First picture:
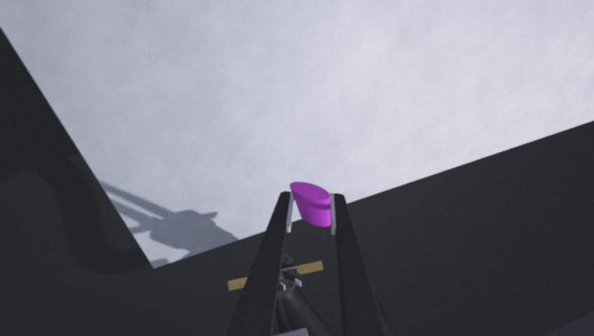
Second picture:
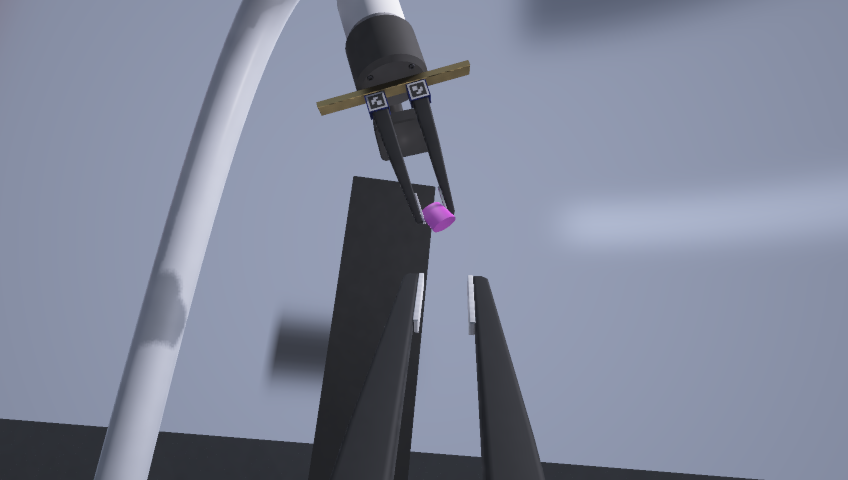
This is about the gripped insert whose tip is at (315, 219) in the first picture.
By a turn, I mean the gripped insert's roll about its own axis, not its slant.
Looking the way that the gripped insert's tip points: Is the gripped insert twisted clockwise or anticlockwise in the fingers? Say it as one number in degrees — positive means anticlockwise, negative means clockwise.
-16
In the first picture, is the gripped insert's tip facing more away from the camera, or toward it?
Away
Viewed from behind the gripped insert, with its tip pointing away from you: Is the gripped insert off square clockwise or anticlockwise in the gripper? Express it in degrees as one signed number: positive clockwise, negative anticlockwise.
+16
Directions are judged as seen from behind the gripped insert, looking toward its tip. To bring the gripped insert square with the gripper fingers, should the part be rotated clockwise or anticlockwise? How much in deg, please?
Anticlockwise, 16 degrees
